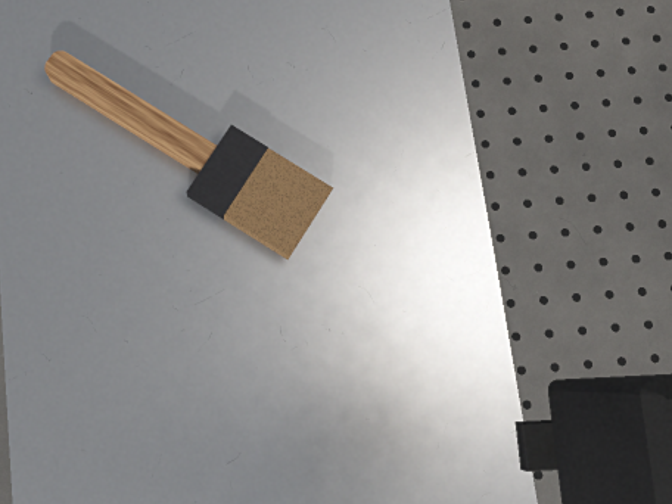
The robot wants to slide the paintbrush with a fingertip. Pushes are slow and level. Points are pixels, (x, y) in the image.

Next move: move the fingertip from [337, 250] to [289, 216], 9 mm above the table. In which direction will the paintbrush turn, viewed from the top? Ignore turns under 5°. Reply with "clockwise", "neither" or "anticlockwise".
neither
